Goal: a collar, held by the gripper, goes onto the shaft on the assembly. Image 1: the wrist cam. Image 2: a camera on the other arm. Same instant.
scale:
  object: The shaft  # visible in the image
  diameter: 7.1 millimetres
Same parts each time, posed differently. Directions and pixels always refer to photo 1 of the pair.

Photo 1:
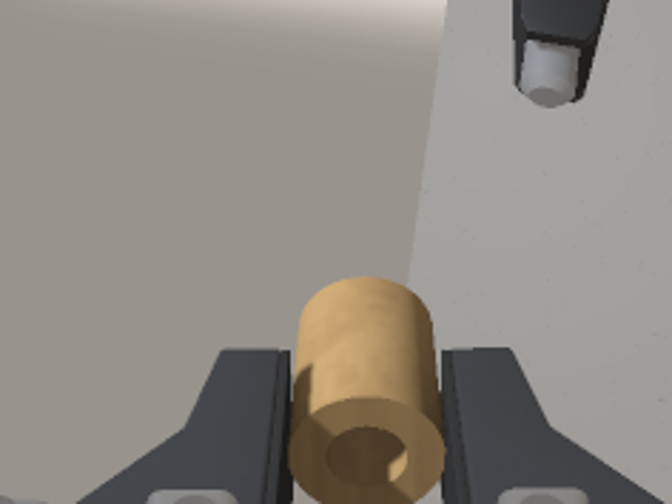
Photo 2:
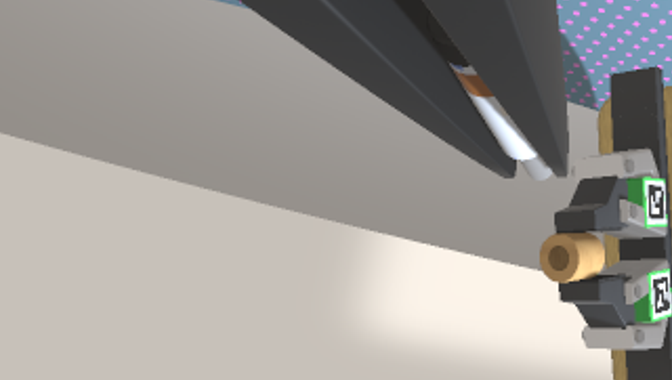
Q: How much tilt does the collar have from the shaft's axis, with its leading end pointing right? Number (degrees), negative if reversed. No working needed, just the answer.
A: -13.1
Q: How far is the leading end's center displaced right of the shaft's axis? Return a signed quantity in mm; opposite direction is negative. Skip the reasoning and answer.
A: -16
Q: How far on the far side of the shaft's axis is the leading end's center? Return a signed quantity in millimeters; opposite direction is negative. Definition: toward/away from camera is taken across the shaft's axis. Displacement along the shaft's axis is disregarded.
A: 1
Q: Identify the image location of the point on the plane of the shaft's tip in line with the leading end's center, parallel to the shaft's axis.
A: [425, 76]
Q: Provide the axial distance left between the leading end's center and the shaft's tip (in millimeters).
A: 33 mm

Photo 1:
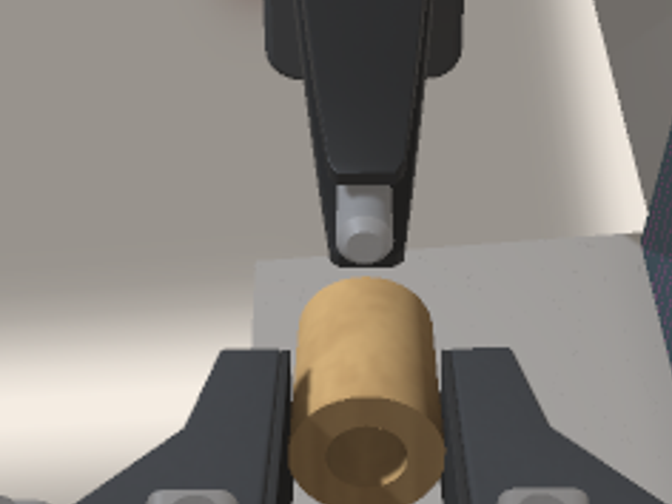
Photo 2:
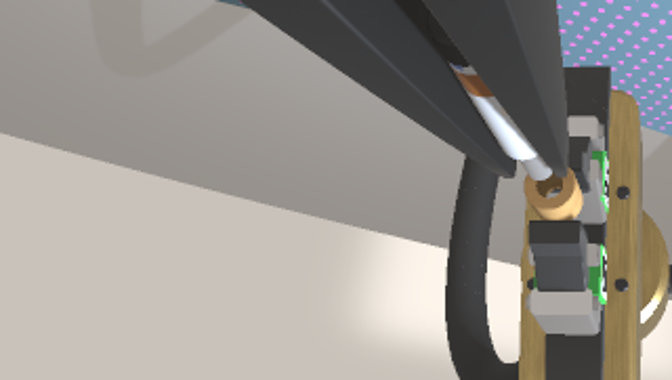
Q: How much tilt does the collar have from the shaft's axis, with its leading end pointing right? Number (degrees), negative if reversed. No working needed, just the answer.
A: 0.0
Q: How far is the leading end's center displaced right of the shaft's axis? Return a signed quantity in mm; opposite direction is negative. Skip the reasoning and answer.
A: 0
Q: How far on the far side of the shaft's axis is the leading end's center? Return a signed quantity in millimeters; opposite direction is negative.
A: 0
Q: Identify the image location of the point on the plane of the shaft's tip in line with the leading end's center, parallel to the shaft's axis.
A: [364, 247]
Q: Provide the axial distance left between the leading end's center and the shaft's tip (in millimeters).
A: 12 mm
